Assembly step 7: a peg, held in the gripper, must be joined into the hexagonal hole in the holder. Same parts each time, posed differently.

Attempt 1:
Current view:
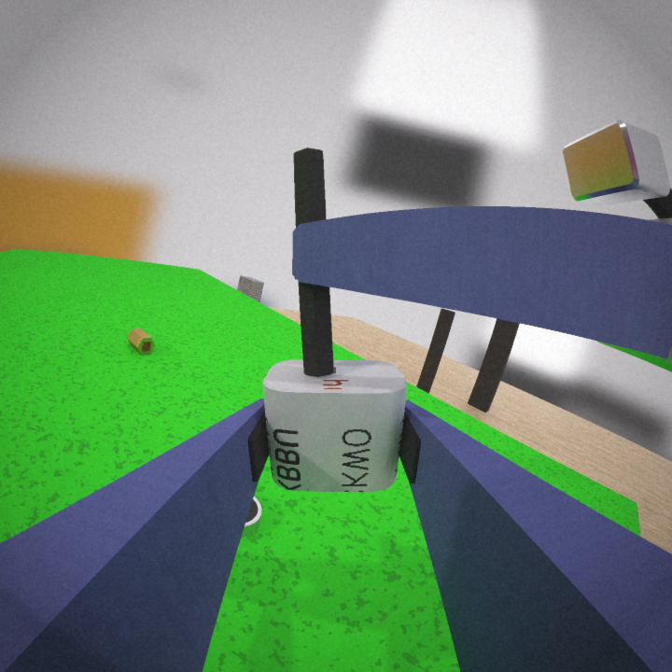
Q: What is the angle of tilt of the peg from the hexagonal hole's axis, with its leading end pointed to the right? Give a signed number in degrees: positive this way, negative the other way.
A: 3
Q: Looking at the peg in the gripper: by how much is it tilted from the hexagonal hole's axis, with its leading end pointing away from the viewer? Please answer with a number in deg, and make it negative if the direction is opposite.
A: -4
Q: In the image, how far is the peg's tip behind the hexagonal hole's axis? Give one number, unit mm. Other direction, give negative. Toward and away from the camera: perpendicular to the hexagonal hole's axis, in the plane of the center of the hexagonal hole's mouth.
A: -4.0
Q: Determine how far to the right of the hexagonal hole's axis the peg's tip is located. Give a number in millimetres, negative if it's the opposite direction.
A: -0.1
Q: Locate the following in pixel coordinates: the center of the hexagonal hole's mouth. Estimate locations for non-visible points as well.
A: [319, 369]
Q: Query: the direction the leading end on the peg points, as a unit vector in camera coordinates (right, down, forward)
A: [0.05, 0.99, 0.15]
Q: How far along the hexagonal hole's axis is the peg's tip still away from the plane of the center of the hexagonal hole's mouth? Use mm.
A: 0.5 mm

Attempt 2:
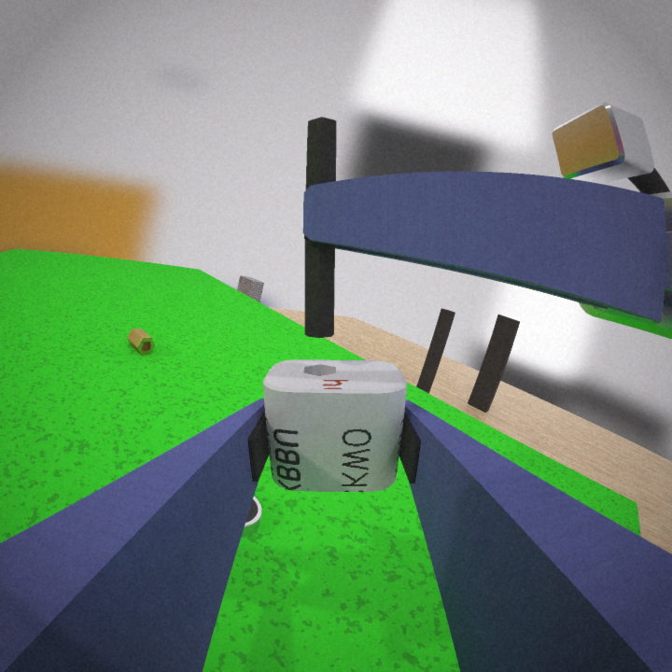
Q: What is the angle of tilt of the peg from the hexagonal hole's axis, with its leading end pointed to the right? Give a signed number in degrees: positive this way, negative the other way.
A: 0
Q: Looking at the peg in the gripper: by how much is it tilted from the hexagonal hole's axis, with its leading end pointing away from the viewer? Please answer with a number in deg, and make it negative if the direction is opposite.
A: 0
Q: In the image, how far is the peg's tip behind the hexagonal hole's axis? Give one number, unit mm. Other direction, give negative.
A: 0.0
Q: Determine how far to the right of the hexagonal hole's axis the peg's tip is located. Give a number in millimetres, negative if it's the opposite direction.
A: 0.0
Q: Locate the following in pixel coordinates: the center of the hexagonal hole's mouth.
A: [319, 369]
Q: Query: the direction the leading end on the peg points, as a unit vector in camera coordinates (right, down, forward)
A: [-0.01, 0.98, 0.22]
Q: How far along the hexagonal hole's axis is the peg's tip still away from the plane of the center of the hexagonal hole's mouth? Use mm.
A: 9.9 mm

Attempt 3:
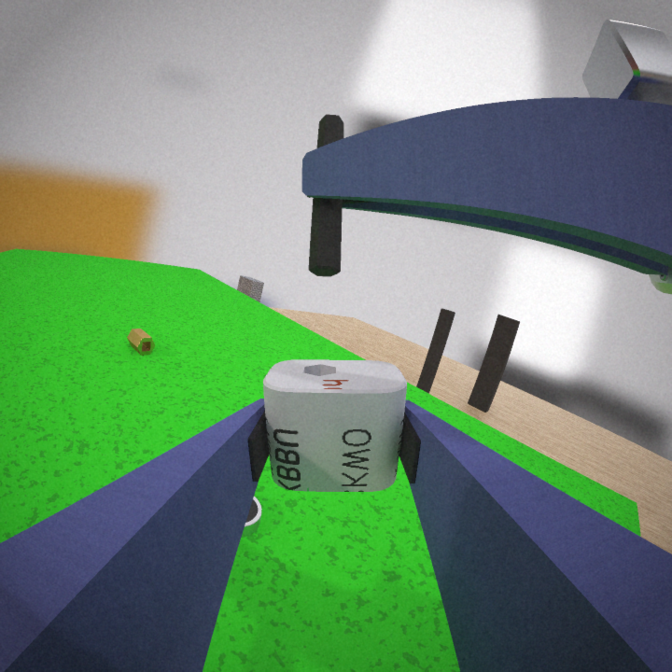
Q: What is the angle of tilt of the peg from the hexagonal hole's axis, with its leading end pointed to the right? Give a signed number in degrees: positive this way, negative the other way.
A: -2
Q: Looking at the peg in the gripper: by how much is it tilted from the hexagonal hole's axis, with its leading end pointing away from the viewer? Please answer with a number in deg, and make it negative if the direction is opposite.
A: -20
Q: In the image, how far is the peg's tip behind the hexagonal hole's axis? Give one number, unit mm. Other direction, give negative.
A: 3.5
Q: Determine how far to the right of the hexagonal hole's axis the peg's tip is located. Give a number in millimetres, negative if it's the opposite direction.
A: 1.2
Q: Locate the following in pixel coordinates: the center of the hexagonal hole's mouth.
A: [319, 369]
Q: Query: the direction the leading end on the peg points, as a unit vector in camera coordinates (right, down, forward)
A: [-0.03, 0.99, -0.13]
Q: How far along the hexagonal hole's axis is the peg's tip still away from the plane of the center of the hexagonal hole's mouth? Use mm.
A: 26.5 mm
